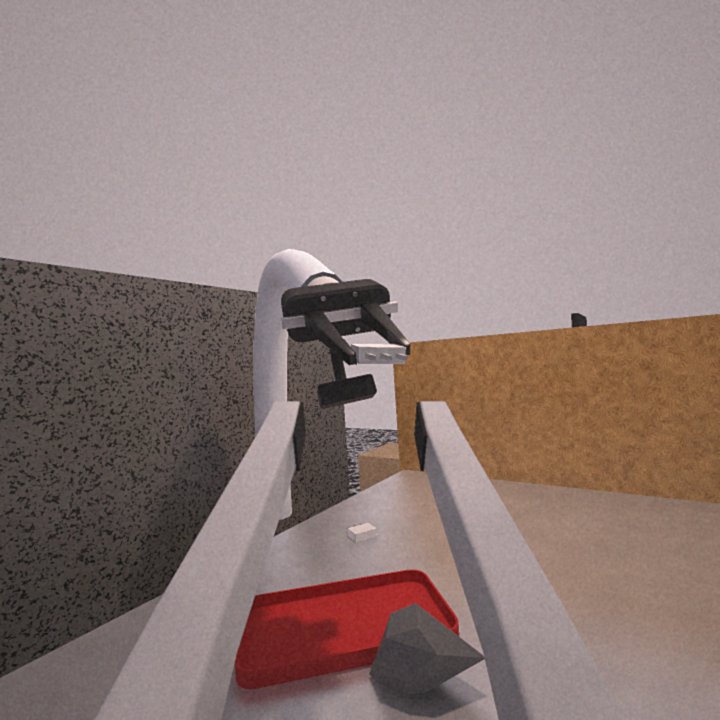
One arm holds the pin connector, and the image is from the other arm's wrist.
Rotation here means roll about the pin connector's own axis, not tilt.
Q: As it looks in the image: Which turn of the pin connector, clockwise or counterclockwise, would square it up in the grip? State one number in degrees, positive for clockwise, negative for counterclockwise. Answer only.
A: -9.8
